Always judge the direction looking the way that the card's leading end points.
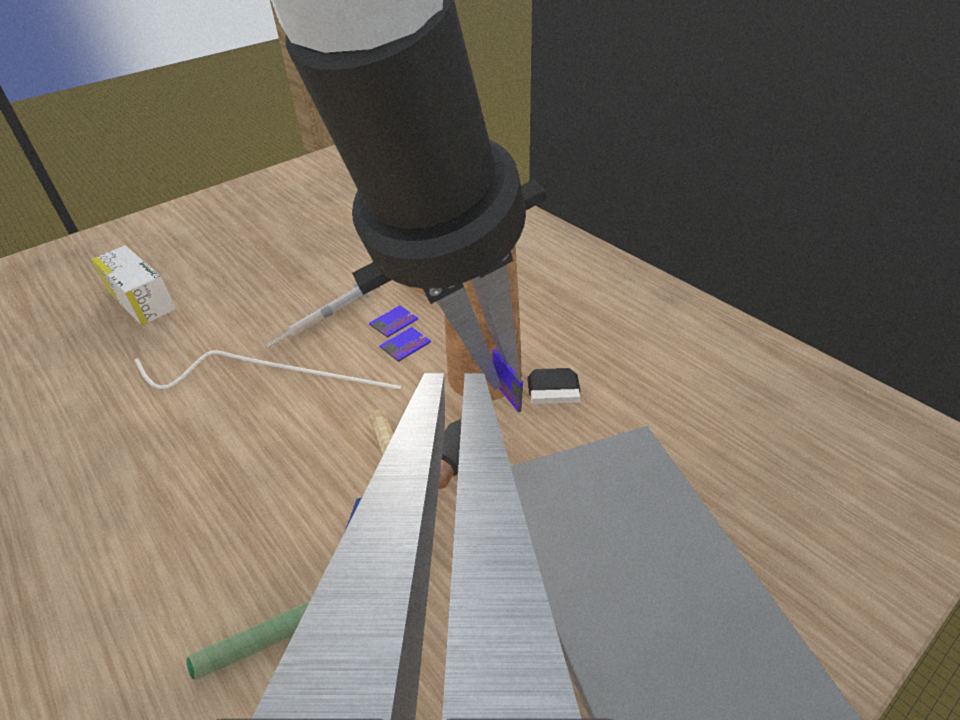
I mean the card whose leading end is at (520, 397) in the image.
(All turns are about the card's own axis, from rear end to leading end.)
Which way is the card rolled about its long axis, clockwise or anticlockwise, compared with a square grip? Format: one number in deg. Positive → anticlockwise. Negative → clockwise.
18
